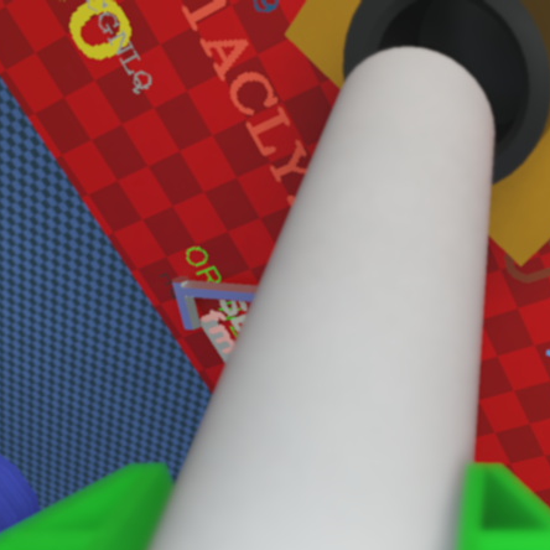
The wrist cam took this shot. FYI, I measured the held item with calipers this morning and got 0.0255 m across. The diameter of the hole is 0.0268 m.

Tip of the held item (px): [414, 131]
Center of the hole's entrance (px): [445, 83]
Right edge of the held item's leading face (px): [493, 129]
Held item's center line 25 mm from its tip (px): [398, 202]
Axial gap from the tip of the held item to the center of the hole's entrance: 17.3 mm
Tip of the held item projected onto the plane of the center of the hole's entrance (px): [446, 104]
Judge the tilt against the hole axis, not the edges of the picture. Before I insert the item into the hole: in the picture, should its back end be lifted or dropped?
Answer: Lifted
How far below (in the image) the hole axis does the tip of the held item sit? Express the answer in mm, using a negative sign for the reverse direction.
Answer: 3.5
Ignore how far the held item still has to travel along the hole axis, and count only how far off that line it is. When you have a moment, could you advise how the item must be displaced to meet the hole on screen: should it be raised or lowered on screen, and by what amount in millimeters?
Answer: Raised, 3.5 mm
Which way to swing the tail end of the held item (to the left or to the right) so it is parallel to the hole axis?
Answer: Left
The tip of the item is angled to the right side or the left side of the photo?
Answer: It is angled to the left side.
